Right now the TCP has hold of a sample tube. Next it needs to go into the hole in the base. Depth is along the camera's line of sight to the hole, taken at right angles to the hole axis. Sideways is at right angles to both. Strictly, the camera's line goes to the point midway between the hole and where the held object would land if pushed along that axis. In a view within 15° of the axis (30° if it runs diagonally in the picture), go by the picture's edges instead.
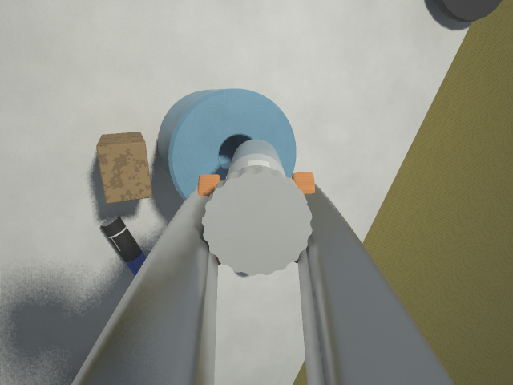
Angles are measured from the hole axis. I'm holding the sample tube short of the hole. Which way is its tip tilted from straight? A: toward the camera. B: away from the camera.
B
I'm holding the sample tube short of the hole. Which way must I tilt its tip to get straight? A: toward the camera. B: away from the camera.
A
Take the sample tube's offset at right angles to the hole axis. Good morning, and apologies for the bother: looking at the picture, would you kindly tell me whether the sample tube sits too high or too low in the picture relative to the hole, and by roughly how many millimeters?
Too high, by 1.2 mm
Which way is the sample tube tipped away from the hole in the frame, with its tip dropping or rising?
rising
